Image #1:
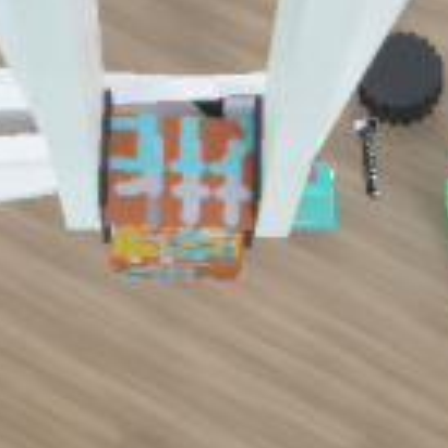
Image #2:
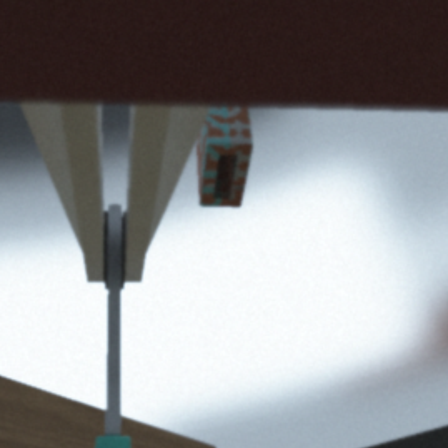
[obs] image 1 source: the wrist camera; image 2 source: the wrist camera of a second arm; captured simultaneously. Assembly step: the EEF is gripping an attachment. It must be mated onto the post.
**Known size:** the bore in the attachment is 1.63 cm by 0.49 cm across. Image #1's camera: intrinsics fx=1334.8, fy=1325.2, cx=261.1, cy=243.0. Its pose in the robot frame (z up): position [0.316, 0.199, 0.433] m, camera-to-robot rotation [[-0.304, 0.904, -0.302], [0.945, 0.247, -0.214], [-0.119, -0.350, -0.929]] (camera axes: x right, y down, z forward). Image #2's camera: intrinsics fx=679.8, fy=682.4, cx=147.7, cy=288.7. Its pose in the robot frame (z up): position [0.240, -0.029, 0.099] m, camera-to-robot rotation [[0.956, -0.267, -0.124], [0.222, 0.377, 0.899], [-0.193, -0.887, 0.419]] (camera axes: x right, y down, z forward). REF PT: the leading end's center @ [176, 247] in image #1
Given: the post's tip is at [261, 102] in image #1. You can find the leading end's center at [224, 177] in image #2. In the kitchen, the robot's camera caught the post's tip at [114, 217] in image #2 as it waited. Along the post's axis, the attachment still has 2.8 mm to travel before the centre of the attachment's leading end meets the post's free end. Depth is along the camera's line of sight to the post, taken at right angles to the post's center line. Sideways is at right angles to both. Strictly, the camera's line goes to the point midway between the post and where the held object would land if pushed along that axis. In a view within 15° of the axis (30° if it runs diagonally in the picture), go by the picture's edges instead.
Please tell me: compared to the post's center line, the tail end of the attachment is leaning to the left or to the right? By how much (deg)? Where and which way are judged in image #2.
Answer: 1° right
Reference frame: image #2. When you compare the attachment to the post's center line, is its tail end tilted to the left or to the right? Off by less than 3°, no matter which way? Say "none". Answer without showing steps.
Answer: none
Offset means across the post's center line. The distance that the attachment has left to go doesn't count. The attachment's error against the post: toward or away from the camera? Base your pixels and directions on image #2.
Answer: Toward
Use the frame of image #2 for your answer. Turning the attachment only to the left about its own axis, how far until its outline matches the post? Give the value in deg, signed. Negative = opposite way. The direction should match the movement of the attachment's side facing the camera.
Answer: -1
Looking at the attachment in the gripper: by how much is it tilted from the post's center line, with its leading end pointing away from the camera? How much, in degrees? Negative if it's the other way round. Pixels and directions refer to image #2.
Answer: -10
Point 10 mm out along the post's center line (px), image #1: [256, 87]
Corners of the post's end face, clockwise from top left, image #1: [228, 98], [295, 97], [295, 106], [228, 107]
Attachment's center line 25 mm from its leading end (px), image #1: [177, 228]
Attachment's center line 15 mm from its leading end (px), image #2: [222, 140]
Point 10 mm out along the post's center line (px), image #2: [115, 188]
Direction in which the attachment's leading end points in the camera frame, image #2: [-0.01, 0.80, -0.60]
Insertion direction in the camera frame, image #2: [0.02, 0.89, -0.46]
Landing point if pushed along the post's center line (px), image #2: [225, 186]
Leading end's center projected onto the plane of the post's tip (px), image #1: [178, 250]
